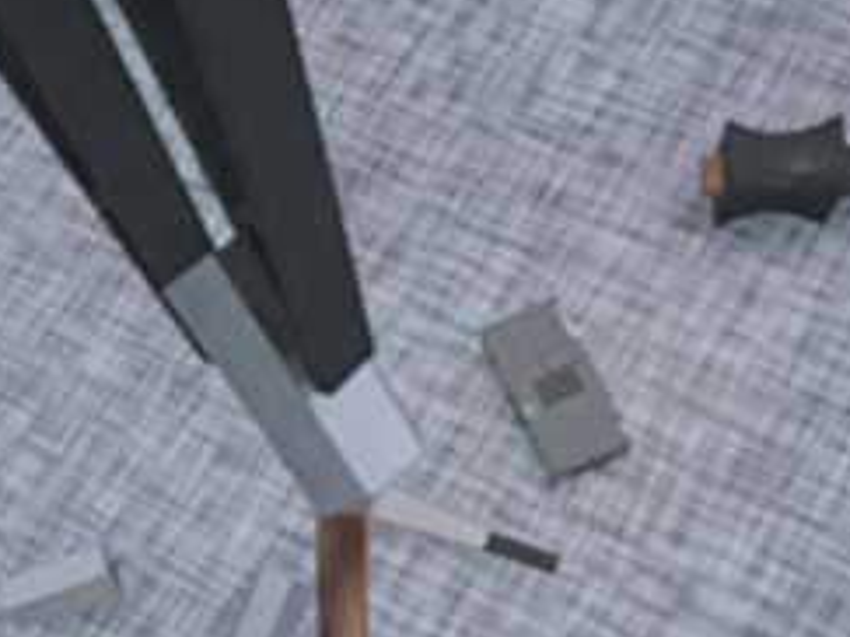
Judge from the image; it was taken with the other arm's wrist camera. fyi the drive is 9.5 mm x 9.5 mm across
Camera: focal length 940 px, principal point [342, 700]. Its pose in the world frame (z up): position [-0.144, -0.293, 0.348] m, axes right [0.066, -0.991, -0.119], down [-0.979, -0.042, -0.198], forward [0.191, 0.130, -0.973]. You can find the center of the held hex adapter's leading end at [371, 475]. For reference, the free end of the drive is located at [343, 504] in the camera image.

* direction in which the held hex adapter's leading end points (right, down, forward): [0.55, 0.73, 0.41]
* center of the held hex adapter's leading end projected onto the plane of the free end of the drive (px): [370, 507]
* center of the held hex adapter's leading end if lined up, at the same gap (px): [343, 472]
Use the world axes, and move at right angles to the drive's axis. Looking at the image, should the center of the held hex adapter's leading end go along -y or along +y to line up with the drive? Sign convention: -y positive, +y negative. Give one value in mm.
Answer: -4.9
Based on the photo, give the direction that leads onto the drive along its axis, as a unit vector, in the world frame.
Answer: [-0.71, 0.04, -0.70]
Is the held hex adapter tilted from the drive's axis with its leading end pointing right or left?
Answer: right
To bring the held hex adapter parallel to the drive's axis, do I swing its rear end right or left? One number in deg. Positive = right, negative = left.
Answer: 33
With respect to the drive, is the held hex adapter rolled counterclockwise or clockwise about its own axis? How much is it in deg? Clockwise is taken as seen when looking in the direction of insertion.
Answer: 27 deg clockwise
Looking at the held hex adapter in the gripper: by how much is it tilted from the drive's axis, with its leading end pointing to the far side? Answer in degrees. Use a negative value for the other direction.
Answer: -3
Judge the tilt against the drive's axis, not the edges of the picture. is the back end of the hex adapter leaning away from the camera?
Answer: yes
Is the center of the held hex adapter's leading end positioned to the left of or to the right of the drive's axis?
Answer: right
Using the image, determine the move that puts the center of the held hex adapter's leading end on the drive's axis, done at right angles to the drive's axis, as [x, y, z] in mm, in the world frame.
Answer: [0.8, 4.9, -0.6]
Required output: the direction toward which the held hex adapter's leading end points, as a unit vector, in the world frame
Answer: [-0.60, -0.52, -0.61]
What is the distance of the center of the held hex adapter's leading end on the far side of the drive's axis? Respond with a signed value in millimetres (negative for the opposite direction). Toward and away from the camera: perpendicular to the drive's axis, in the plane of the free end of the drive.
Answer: -1.5
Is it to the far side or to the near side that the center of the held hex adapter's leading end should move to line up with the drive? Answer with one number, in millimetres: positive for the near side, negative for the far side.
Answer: -1.5
